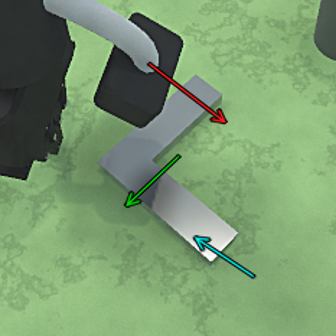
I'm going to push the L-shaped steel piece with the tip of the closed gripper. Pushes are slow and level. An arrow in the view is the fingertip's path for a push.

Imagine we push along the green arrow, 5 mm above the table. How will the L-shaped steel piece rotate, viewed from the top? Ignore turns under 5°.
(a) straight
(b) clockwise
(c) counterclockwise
a
